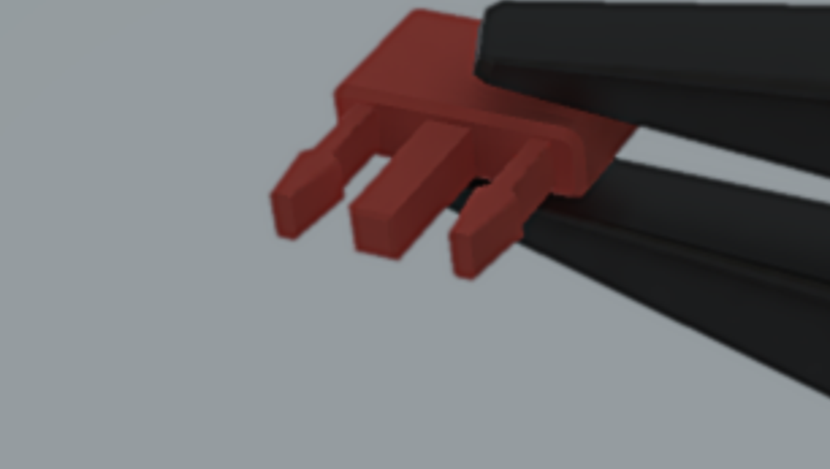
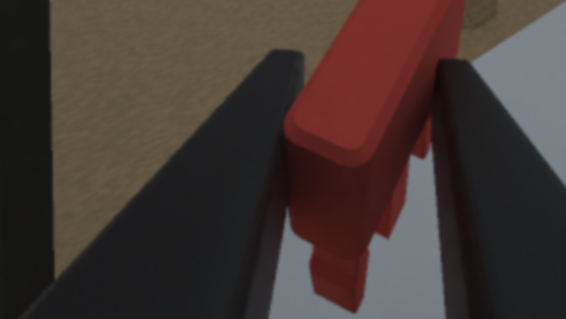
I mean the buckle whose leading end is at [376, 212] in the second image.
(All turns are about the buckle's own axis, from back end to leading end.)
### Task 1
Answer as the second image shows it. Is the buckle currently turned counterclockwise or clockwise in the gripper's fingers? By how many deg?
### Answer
clockwise, 23°

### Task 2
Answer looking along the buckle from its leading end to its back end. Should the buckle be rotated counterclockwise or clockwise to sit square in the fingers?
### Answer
clockwise

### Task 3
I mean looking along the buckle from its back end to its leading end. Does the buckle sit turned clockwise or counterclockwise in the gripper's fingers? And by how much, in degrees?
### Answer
clockwise, 23°

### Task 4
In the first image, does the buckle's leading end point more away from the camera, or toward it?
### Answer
toward

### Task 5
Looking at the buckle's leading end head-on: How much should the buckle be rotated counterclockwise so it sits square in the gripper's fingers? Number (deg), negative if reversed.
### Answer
-23
